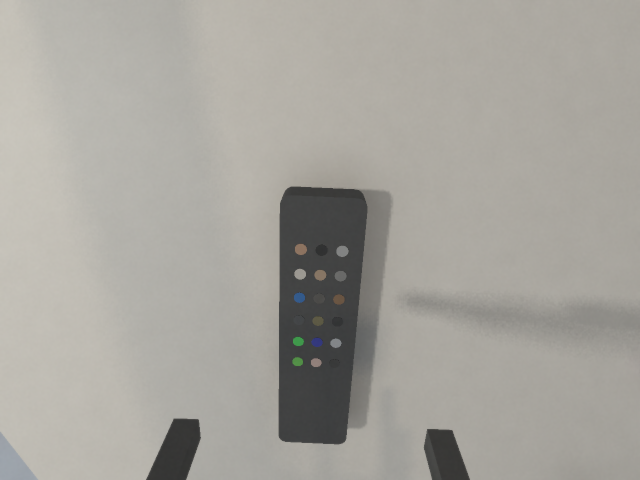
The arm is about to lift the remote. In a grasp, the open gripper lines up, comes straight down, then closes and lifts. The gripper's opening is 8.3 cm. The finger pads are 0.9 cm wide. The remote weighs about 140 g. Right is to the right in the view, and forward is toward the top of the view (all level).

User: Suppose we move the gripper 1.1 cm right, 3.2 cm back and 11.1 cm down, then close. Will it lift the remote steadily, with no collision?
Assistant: Yes.

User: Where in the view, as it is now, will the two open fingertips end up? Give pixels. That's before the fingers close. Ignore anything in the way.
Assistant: [273, 326] and [398, 331]
